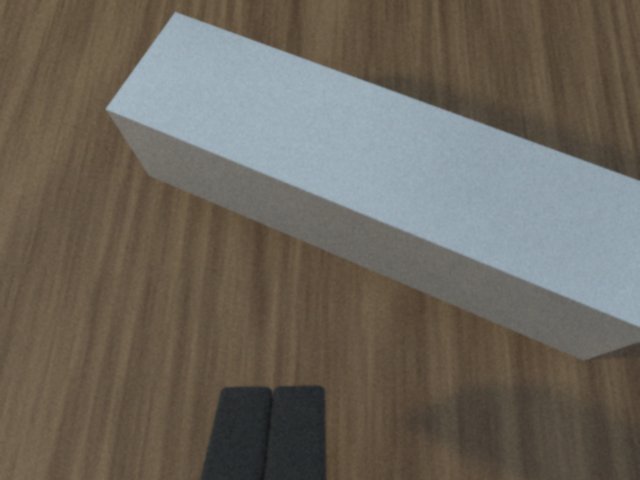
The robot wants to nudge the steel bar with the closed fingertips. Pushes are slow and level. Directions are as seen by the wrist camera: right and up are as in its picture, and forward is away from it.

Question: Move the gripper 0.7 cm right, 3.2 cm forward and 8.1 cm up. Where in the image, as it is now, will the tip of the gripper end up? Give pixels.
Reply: (313, 54)

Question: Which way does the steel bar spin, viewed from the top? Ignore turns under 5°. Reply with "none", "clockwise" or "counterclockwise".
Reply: clockwise

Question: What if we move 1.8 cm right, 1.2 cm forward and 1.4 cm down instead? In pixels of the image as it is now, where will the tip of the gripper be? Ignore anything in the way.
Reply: (359, 452)

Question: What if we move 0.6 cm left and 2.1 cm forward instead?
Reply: (258, 378)

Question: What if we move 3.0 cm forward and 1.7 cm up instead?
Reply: (284, 302)

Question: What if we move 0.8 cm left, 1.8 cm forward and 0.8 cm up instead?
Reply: (244, 347)

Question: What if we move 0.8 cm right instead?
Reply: (312, 407)
